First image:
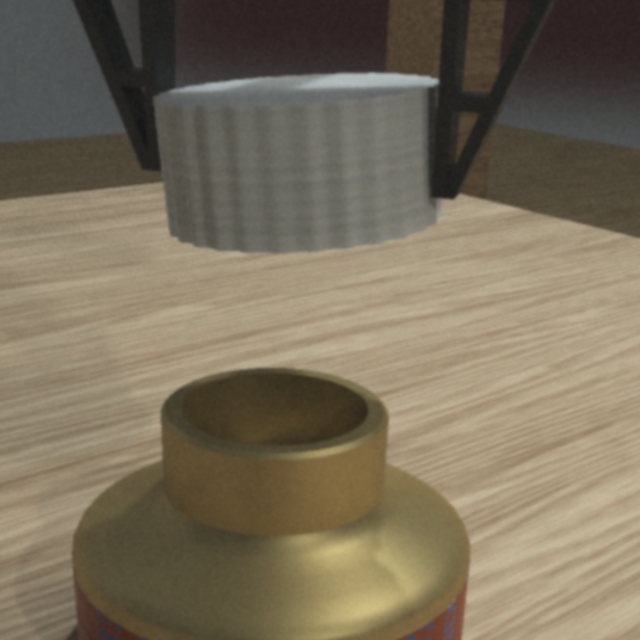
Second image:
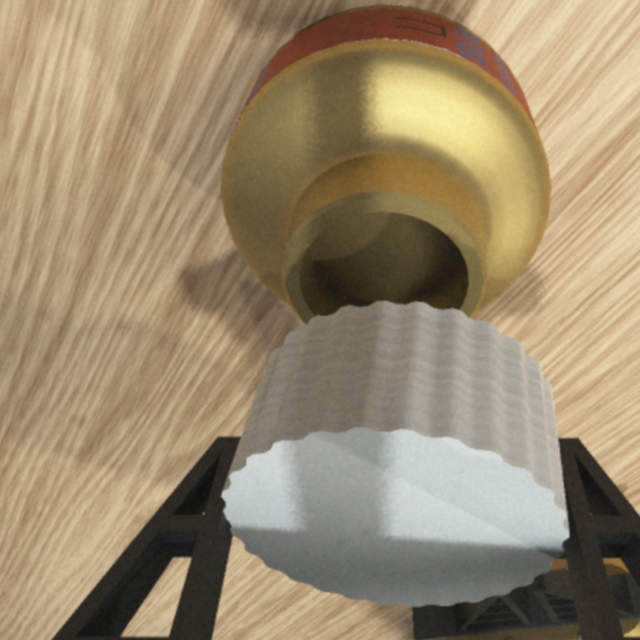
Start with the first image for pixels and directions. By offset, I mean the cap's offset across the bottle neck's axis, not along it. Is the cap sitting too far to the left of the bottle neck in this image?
No
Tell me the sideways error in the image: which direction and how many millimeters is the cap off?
Right, 5.8 mm
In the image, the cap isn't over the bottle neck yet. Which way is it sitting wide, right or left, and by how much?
Right, 5.8 mm
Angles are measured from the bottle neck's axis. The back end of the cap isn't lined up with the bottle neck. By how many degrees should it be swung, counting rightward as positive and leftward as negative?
+5°
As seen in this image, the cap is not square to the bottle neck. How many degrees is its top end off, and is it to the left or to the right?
5 degrees, to the left
